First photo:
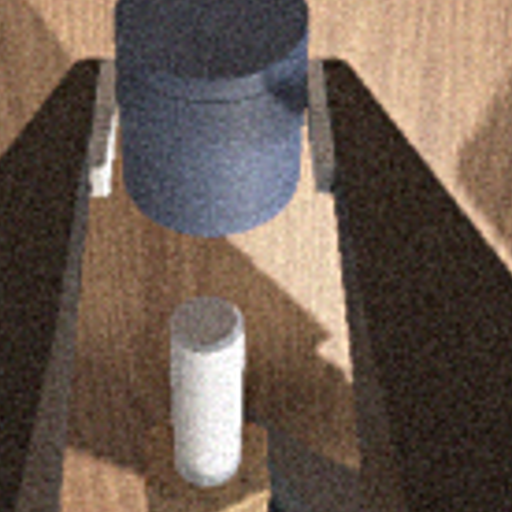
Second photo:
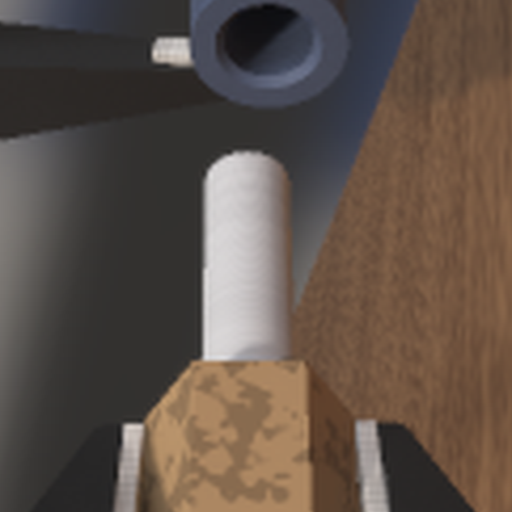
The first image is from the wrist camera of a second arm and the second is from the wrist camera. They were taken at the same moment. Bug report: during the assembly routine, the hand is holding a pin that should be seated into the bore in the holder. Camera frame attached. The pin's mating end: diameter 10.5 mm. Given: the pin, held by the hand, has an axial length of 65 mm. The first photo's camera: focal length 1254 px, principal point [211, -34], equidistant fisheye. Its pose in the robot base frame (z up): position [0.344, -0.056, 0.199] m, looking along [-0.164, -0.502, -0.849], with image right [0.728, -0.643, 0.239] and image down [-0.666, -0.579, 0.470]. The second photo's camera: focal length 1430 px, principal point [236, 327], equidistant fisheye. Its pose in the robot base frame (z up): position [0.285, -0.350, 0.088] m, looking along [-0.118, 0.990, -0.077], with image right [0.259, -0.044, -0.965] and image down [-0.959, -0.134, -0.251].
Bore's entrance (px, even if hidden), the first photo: [211, 169]
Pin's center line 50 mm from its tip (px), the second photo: [250, 501]
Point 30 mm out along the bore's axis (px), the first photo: [211, 313]
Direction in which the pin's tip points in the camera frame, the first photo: [0.00, -0.80, -0.60]
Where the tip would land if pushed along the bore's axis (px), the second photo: [245, 50]
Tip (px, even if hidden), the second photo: [247, 178]
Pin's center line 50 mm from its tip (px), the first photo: [207, 491]
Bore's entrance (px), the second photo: [268, 46]
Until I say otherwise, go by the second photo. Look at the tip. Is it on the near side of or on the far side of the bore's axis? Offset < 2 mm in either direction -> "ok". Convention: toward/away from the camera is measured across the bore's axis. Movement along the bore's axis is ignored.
ok
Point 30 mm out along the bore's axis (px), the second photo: [273, 188]
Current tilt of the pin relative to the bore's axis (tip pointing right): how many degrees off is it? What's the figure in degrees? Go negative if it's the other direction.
0
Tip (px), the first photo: [206, 319]
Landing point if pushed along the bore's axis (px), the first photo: [205, 188]
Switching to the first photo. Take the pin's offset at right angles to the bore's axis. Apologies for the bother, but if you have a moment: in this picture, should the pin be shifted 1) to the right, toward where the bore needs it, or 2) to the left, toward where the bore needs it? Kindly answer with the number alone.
1
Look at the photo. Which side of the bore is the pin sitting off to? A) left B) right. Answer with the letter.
A
